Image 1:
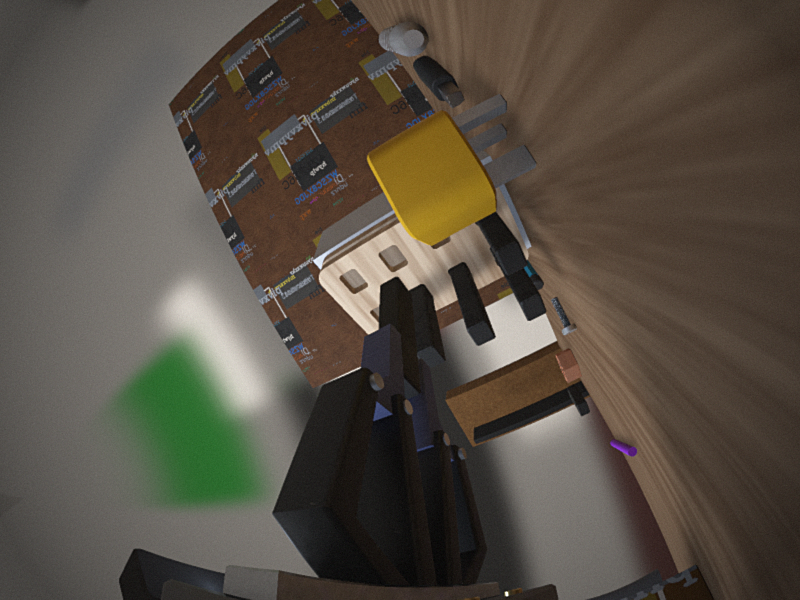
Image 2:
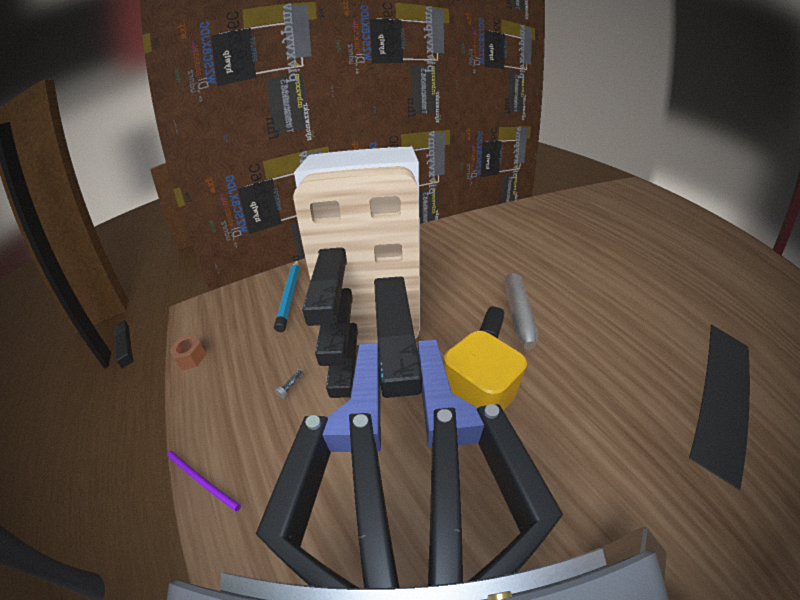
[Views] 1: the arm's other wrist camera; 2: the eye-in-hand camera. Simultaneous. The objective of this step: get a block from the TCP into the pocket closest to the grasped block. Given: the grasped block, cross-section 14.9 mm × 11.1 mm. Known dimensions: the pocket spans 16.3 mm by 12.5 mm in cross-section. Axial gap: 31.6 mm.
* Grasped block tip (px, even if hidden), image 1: [396, 290]
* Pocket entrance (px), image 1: [393, 258]
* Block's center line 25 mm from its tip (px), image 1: [397, 321]
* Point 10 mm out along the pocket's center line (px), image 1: [394, 267]
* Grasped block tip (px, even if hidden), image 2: [389, 285]
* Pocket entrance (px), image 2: [388, 253]
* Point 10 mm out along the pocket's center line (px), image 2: [388, 262]
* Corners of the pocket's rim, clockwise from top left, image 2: [373, 245], [402, 243], [402, 262], [375, 263]
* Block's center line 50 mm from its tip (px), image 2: [398, 360]
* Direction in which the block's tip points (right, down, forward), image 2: [-0.09, -0.61, 0.79]
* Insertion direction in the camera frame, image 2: [-0.05, -0.61, 0.79]
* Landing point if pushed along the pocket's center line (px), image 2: [388, 254]
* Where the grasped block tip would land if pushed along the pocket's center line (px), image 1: [393, 258]
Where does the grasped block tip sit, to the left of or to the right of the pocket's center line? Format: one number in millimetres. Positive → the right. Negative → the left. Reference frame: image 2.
0.0
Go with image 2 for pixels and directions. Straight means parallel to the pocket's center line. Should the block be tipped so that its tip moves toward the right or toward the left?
Its tip should move toward the right.
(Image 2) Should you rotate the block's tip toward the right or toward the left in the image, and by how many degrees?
Toward the right, 3°
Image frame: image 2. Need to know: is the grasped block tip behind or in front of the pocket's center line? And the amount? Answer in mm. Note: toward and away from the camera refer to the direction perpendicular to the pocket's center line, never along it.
Behind, 0.3 mm
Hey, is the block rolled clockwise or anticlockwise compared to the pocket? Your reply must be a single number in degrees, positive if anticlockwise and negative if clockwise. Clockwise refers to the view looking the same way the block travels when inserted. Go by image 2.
0
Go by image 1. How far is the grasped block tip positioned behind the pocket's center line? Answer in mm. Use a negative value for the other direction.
-0.1
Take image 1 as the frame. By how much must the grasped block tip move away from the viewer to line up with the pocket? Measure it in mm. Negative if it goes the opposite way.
0.1
